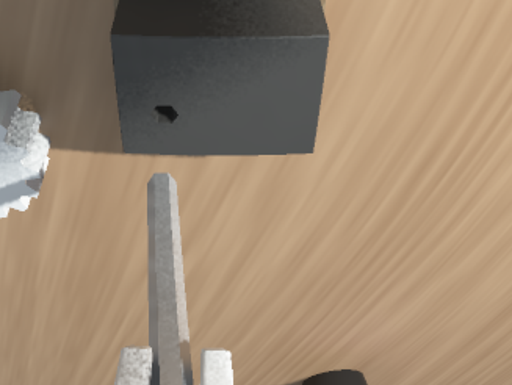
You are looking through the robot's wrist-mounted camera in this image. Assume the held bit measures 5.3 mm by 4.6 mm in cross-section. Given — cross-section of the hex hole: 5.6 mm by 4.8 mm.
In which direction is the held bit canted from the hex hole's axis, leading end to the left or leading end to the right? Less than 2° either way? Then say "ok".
Left
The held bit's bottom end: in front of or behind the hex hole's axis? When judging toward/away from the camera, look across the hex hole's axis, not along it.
Behind
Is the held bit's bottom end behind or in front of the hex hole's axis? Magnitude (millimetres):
Behind, 6.9 mm
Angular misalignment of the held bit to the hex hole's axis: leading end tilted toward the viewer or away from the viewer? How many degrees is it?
Away, 14°
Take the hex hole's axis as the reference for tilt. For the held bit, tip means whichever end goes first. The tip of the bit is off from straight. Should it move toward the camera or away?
toward
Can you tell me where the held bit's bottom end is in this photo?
(161, 181)
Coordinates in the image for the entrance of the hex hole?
(164, 114)
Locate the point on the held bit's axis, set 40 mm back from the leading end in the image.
(169, 345)
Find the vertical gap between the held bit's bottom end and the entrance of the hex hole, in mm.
11.5 mm
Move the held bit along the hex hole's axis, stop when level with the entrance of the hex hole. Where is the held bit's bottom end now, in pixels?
(165, 138)
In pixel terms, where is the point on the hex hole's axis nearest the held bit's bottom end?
(159, 157)
